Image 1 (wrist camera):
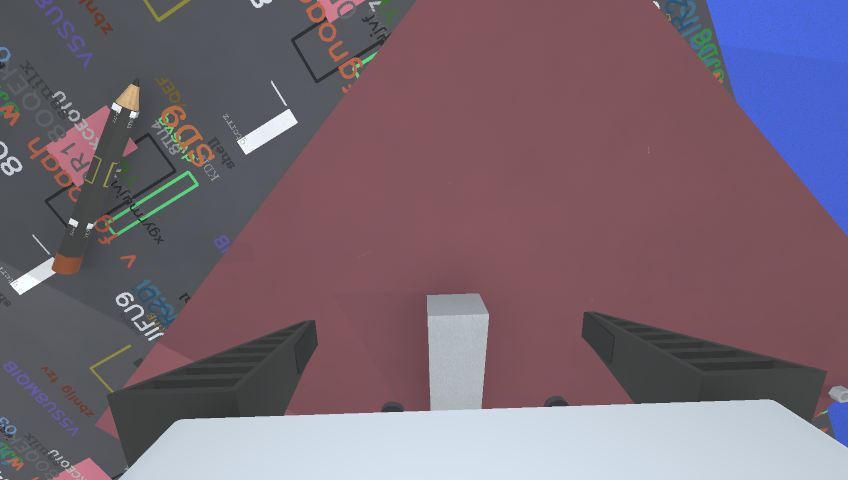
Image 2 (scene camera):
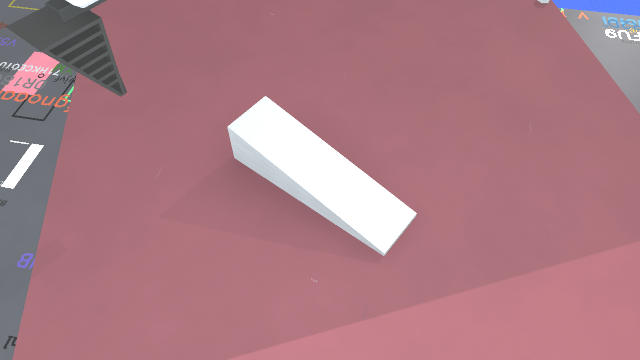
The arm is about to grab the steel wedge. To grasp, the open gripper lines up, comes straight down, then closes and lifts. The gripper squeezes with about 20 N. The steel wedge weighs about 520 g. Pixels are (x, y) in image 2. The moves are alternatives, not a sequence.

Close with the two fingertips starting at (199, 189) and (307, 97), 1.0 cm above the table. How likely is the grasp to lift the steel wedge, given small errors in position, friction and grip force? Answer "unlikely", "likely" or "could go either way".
likely

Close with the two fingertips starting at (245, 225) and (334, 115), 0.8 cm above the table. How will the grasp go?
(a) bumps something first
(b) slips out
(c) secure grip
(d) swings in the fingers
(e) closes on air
c

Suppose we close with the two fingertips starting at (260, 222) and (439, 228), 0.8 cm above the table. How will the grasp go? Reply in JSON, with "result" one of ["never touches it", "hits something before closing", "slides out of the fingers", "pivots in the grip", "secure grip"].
{"result": "slides out of the fingers"}

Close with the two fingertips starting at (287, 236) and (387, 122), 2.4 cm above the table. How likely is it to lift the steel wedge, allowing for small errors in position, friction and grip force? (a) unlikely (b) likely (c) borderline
a

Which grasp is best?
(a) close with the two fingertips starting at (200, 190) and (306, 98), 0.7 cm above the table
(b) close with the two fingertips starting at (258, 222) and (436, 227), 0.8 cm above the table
(a)

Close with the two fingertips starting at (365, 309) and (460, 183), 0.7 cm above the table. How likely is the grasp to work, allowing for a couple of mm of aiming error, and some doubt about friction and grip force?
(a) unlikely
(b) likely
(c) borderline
a

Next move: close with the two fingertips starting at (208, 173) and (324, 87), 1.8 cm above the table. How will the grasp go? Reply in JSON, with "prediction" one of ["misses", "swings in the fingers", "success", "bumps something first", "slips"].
{"prediction": "success"}

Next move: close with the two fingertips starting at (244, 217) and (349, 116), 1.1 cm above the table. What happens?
It's held firmly, and lifts cleanly.

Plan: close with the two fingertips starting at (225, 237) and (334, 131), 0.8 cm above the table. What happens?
It's held firmly, and lifts cleanly.
